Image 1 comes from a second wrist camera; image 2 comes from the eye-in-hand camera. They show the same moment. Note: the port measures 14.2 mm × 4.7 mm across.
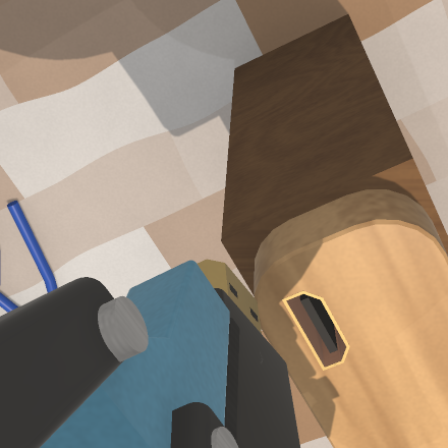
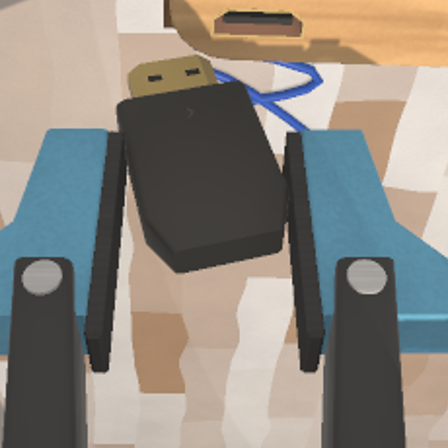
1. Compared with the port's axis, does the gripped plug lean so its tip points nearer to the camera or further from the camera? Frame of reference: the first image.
Nearer
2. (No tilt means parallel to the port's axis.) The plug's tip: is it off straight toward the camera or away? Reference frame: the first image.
Toward, by 13°.
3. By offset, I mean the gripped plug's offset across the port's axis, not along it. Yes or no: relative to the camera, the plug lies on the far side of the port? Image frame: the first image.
No
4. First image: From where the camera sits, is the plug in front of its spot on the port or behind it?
in front
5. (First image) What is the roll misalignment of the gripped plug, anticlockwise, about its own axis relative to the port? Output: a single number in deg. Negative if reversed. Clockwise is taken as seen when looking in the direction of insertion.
2
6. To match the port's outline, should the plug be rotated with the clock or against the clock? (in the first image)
with
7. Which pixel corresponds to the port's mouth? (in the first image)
[319, 329]
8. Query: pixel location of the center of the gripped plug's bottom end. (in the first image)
[227, 287]
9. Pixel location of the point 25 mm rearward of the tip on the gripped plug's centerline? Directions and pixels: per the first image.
[243, 438]
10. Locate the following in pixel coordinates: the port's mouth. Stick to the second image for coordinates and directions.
[258, 23]
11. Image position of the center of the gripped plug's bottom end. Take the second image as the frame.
[168, 68]
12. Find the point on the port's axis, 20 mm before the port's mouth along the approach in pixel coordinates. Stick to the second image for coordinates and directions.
[265, 109]
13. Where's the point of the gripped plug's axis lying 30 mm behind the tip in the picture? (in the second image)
[214, 206]
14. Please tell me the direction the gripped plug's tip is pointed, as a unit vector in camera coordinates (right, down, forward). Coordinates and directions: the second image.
[-0.25, -0.69, 0.68]
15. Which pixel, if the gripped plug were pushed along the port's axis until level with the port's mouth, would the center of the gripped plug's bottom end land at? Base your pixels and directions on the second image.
[169, 61]
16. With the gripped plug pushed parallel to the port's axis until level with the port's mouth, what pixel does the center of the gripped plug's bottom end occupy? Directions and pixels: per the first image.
[228, 280]
